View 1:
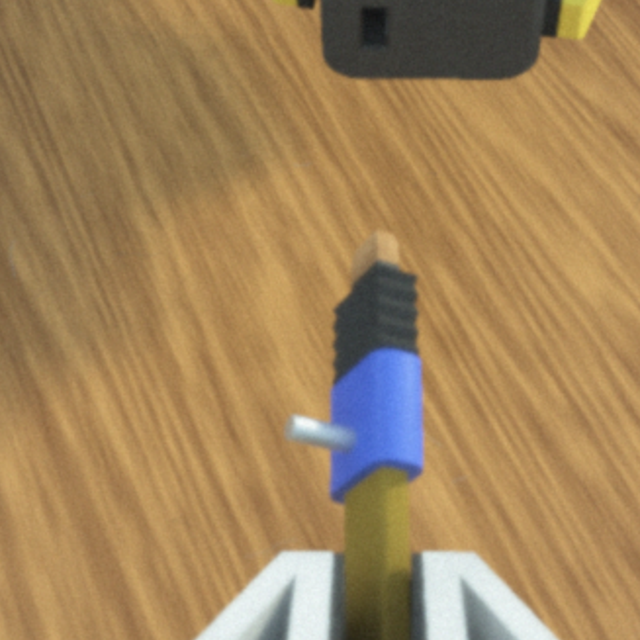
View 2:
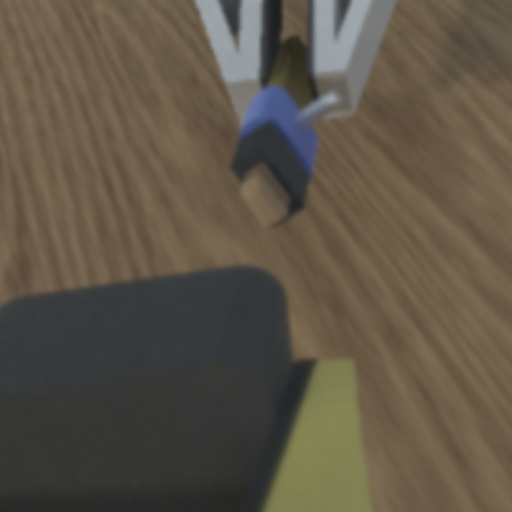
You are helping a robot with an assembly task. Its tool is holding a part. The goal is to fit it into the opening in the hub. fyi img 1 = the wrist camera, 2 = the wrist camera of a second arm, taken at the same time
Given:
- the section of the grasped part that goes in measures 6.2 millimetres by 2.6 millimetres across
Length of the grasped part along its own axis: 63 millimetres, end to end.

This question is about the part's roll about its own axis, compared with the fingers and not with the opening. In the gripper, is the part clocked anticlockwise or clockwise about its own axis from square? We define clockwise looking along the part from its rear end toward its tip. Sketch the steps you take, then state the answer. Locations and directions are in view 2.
Across its tip, its midline runs from [251, 195] to [272, 223]
Square in the fingers, that would run from [260, 191] to [263, 226]
So it's rolled about 28° clockwise
Final answer: clockwise
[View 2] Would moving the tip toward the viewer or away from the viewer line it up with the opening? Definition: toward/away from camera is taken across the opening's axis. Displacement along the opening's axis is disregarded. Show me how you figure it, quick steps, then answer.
View 2: tip at [262, 209], opening at [223, 340]
View 1: tip at [374, 242], opening at [374, 28]
Let g be the gap along the axis, d the offset away from view 2's camera, and s the offset to the right in view 2
s ≈ 0.7 mm
In view 2 it looks 15.2 mm out along the axis: 0.57 g - 0.82 d = 15.2
In view 1 it looks 23.1 mm out along the axis: 0.72 g + 0.66 d + 0.21 s = 23.1
Solving: g = 29.9 mm, d = 2.2 mm
Final answer: toward
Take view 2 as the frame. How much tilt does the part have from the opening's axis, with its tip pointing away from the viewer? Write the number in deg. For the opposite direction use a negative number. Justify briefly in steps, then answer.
Tip at [262, 209]
50 mm back along its center line: [295, 79]
If it were straight, that would be at [296, 66]
The difference has a component of 12.8 px away from the viewer
At about 5.53 px/mm, that's 12.8 / 5.53 = 2.3 mm
Its rear end leans asin(2.3 / 50) = 3° that way, so its tip points toward the viewer
Final answer: -3
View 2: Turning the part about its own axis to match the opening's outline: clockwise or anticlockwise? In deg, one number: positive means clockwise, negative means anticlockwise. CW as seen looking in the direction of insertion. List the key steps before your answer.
Across its tip, its midline runs from [251, 195] to [272, 223]
Matched to the opening, that would run from [260, 191] to [263, 226]
So it's rolled about 28° clockwise
Final answer: -28
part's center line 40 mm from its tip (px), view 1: [376, 582]
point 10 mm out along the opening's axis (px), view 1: [374, 92]
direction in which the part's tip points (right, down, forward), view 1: [-0.01, -0.89, 0.45]
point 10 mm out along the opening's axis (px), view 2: [237, 282]
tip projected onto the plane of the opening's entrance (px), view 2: [225, 360]
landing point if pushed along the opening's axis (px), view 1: [374, 41]
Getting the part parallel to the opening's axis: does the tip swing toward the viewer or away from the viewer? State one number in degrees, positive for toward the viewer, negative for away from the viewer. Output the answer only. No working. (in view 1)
-3
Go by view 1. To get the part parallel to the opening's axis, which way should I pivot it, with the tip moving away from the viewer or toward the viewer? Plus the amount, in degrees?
away, 3°
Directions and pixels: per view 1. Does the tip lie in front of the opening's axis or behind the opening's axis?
behind
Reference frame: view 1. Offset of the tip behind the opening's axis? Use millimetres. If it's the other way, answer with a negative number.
2.2
